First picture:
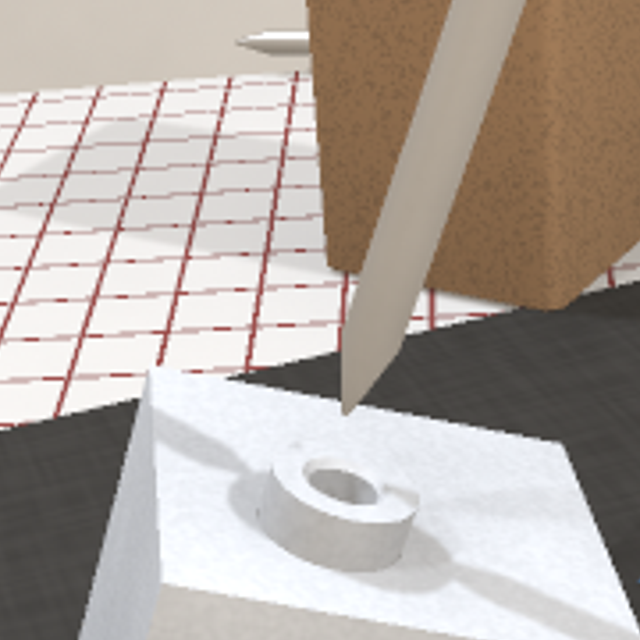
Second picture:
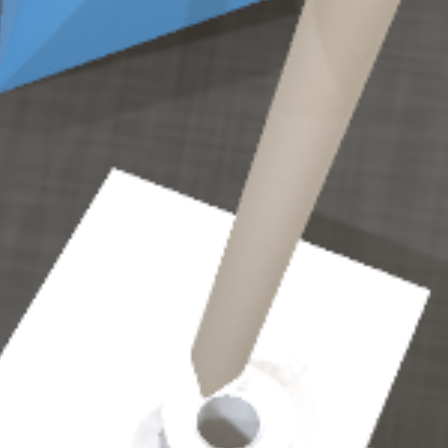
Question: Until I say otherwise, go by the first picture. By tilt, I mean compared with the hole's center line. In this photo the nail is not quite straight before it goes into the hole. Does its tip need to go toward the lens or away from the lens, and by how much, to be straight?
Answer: Toward the lens, 6°
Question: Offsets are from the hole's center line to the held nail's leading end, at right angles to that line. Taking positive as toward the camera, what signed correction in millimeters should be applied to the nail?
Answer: +1.7 mm
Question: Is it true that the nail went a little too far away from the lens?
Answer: Yes
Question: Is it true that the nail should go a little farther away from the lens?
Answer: No
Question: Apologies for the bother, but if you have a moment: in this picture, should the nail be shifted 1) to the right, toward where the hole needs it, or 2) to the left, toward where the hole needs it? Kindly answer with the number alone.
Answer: 1
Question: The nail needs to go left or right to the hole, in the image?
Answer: Right
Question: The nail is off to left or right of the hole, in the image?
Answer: Left
